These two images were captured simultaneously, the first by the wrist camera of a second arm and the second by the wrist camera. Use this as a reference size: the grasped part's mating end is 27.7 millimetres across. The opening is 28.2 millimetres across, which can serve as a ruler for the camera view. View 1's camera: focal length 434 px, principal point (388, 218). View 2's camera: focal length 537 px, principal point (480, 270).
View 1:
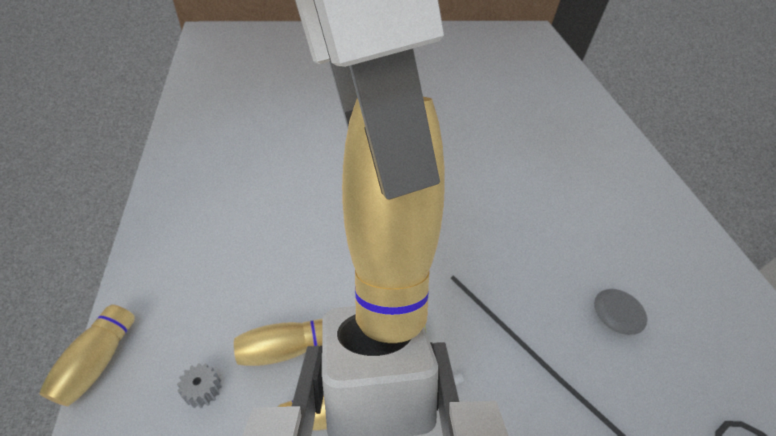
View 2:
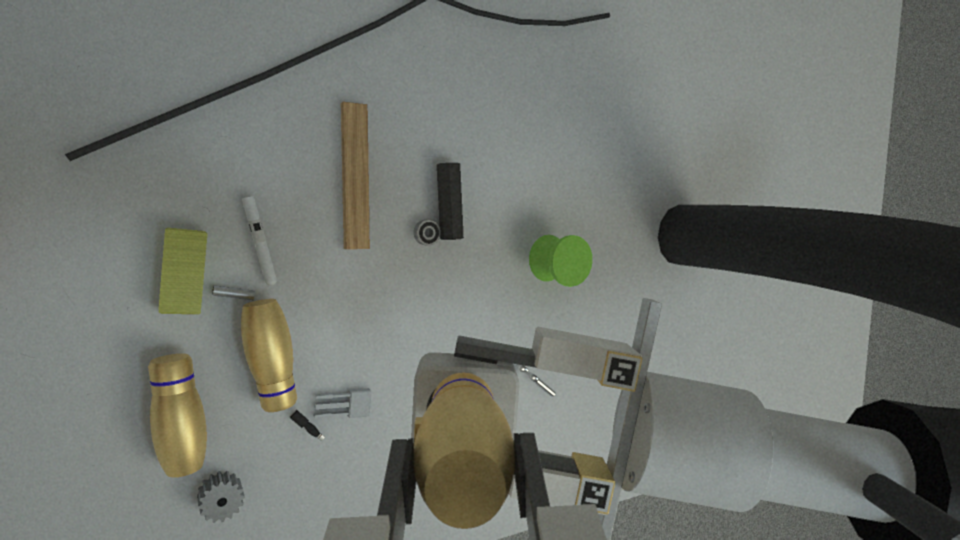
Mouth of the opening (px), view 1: (375, 331)
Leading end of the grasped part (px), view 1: (391, 323)
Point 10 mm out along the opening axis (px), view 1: (374, 309)
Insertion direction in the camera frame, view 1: [0.02, 0.93, 0.36]
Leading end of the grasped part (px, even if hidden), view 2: (463, 400)
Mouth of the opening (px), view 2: (458, 410)
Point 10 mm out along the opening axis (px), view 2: (458, 418)
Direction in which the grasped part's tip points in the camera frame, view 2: [-0.04, -0.07, 1.00]
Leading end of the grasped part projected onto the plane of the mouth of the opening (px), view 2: (463, 397)
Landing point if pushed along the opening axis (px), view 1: (391, 332)

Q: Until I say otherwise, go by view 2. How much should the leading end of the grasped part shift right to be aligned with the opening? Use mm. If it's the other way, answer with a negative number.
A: -1.9

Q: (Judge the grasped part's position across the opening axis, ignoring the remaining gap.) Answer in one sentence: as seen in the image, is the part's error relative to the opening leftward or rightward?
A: Its error is rightward.

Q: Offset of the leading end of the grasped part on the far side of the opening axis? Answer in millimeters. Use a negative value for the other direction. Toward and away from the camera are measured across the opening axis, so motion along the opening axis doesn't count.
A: -6.2

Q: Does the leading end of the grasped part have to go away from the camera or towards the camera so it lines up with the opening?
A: Away

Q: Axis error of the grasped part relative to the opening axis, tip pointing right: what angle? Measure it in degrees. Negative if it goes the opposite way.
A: -1

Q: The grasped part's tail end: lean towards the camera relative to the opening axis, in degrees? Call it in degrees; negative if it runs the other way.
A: +1
